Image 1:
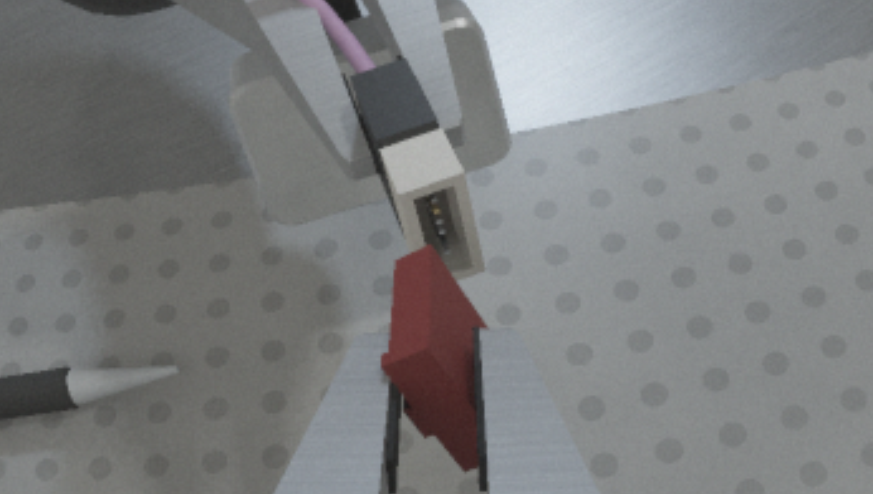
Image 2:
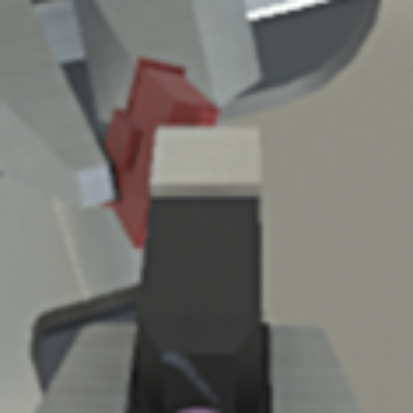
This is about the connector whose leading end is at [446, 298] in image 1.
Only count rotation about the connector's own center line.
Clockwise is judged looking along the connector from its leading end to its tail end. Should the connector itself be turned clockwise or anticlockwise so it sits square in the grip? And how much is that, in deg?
anticlockwise, 27°
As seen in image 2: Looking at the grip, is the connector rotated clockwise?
yes
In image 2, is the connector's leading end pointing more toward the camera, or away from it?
toward
